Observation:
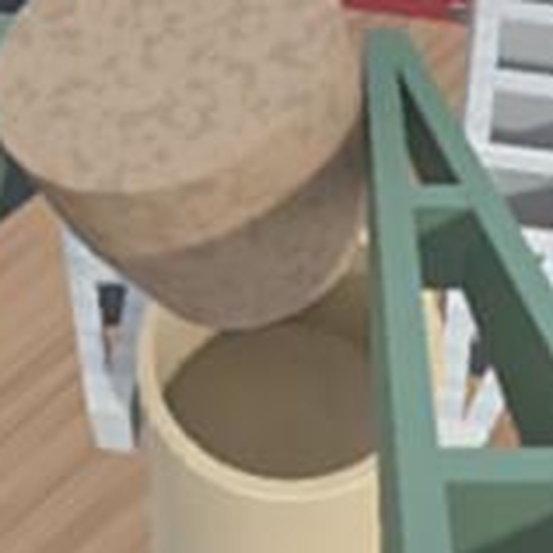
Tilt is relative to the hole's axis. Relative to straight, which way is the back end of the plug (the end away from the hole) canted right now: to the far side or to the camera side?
Far side
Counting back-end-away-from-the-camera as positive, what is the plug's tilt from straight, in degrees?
8 degrees
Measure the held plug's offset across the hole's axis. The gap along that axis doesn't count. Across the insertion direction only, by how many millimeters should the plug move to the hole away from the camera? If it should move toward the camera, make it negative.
-3.1 mm
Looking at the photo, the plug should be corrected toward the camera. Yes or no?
Yes
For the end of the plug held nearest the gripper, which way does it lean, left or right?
left
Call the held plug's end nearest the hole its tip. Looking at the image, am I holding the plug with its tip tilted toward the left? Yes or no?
No
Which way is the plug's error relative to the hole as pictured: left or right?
Left
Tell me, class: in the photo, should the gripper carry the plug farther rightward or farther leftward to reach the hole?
It should carry it farther rightward.
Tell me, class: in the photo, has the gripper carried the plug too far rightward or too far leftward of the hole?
It has carried it too far leftward.
